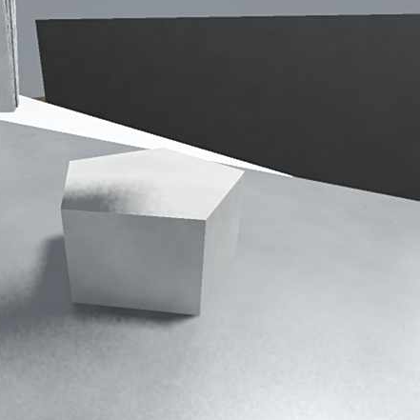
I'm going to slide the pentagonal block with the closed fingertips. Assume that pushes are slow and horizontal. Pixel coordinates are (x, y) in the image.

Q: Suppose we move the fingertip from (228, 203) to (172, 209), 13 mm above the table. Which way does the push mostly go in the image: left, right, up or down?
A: left

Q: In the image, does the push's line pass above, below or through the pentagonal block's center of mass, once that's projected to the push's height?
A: Above it

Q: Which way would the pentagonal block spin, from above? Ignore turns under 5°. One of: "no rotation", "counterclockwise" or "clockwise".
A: counterclockwise
